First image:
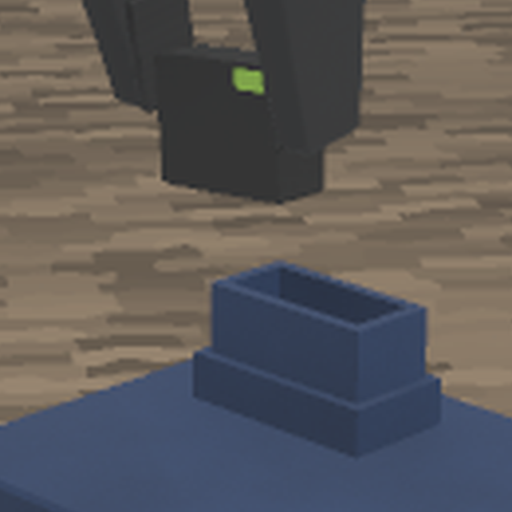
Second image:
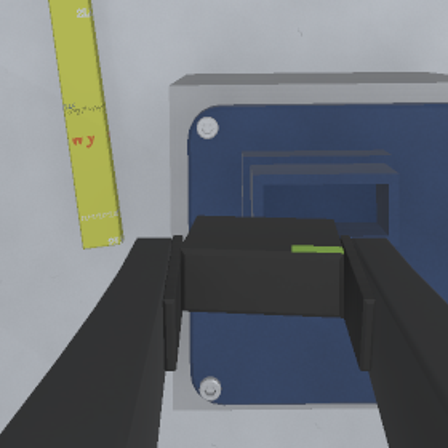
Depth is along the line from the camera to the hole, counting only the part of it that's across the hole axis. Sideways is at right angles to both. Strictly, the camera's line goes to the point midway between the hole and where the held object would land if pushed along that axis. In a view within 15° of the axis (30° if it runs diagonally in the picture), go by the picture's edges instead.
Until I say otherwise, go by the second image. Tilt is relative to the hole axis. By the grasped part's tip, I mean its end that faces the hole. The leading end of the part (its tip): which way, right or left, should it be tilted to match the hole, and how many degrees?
Left, 5°
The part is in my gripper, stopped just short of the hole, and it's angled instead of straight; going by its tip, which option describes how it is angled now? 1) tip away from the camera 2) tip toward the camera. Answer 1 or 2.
1
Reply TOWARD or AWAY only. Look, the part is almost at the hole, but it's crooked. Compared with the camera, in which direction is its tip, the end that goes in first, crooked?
AWAY
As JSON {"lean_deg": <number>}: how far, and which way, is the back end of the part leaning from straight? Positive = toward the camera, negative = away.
{"lean_deg": 2}
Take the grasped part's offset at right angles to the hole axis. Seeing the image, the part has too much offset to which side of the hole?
The left
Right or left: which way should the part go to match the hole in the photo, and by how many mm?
Right, 15.2 mm
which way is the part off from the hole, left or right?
left
